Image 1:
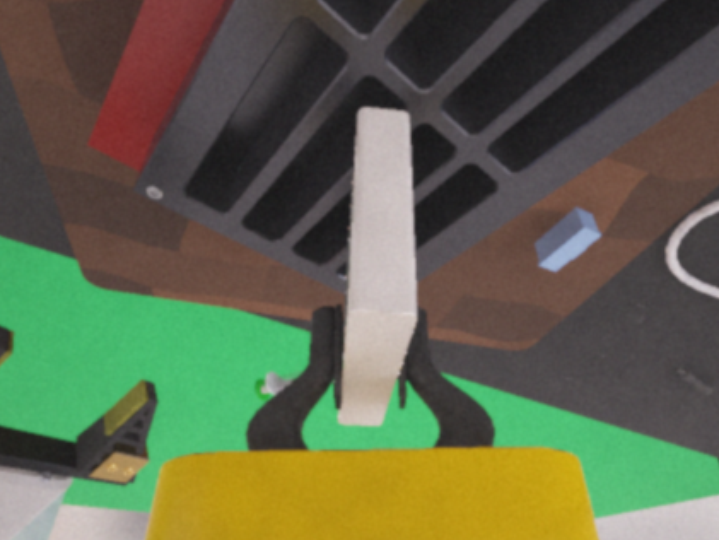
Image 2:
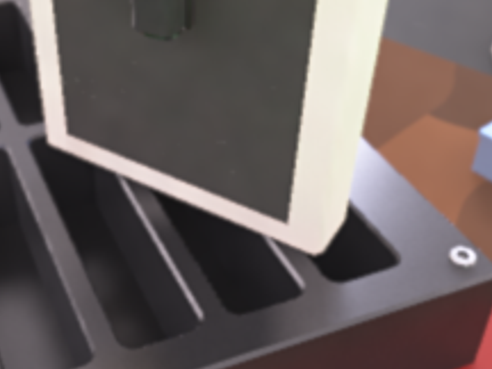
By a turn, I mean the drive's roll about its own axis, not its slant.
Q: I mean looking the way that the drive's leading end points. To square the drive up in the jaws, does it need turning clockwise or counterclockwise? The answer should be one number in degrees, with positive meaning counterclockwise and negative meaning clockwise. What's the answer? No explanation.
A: 6

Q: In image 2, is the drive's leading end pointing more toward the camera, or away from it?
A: Away

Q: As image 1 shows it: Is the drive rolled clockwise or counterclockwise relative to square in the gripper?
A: Clockwise

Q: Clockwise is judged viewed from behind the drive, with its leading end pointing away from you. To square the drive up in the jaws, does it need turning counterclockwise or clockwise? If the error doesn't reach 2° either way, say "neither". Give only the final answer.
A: Counterclockwise
